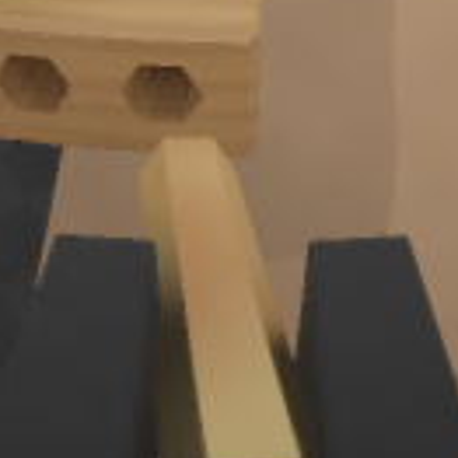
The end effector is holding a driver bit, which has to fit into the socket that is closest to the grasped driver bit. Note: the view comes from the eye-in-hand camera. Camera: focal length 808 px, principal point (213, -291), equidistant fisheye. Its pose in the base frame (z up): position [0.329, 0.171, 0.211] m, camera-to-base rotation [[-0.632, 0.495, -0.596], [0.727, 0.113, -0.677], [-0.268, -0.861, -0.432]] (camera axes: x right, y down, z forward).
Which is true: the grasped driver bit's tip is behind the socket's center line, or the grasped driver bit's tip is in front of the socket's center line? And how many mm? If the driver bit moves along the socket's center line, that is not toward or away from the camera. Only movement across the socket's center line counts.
In front, 1.8 mm
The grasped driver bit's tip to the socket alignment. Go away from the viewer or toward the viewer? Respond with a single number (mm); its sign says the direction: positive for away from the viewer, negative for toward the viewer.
1.8
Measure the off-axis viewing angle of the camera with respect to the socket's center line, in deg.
38.3 degrees
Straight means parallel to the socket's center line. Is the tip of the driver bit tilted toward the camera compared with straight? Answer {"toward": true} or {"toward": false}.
{"toward": false}
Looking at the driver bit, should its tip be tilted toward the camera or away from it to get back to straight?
toward
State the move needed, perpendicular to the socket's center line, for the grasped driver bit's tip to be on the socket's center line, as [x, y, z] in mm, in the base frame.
[2.9, -3.3, -0.1]
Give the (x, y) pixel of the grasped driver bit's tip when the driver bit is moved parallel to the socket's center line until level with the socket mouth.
(198, 88)
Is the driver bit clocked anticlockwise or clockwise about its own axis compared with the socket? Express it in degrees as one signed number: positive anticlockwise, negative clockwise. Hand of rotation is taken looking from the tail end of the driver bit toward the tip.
-1.6
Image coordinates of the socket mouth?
(161, 94)
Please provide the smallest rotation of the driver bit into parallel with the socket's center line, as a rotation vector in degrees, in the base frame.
[-5, 11, -13]
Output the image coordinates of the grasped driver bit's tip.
(187, 170)
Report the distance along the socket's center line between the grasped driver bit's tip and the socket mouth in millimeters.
13.9 mm
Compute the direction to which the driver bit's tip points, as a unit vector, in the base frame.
[-0.49, -0.74, -0.46]
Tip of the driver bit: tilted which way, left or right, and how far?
7.6° to the left
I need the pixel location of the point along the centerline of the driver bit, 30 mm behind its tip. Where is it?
(224, 370)
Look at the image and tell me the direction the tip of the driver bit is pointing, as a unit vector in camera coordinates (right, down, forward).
[-0.11, 0.07, 0.99]
